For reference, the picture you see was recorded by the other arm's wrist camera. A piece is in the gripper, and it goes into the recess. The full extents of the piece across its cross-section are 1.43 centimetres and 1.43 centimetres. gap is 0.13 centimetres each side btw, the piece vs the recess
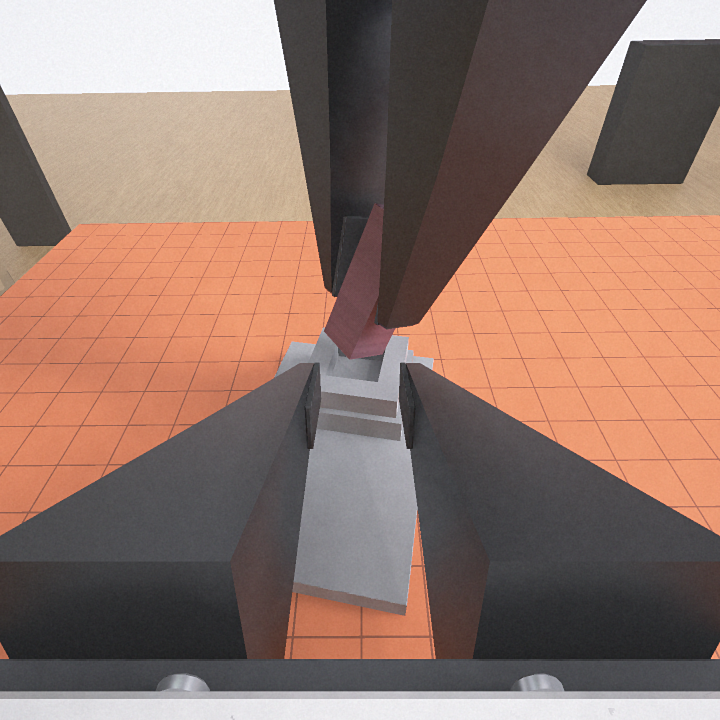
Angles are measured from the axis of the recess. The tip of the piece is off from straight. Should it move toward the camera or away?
away
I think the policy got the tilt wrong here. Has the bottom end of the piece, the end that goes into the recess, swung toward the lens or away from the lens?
toward
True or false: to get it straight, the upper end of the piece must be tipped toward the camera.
True
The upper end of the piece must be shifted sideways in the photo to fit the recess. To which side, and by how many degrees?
Left, 22°
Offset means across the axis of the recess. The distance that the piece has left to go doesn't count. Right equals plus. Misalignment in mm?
-0.9 mm
